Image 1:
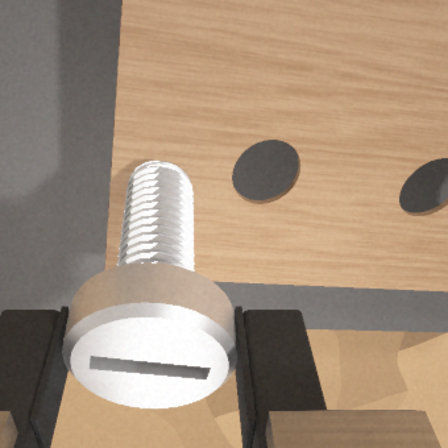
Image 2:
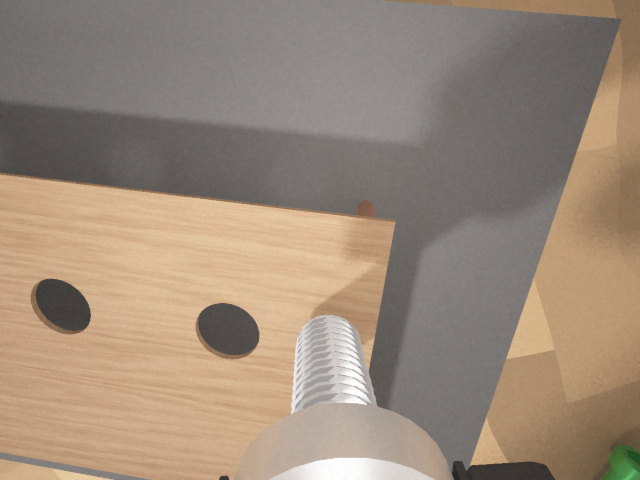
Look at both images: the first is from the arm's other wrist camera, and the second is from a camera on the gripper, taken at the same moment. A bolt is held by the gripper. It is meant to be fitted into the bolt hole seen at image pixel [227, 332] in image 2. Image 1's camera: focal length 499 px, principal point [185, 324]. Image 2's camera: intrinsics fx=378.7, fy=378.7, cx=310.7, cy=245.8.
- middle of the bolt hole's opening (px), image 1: [266, 173]
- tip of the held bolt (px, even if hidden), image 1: [160, 187]
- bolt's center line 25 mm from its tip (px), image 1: [156, 259]
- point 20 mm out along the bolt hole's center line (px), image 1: [288, 217]
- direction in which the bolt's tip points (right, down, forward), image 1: [0.00, -0.77, 0.64]
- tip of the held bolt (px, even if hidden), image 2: [327, 342]
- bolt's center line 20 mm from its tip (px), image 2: [332, 394]
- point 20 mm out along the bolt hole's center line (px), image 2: [197, 384]
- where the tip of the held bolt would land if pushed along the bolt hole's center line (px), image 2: [329, 333]
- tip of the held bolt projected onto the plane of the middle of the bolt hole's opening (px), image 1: [158, 179]
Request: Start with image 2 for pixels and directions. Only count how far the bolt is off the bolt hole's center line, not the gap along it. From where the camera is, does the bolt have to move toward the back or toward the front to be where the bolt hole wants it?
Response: back
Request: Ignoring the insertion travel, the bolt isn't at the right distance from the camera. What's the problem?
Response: It's too close to the camera.
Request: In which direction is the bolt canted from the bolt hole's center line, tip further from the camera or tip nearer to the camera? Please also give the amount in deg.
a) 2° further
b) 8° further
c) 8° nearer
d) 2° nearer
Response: b
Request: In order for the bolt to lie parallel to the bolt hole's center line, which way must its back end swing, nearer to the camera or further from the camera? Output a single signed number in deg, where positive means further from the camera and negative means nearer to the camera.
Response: 8
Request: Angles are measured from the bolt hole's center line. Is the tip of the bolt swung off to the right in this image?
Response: No.
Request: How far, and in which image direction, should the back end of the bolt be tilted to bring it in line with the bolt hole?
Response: 5° to the left
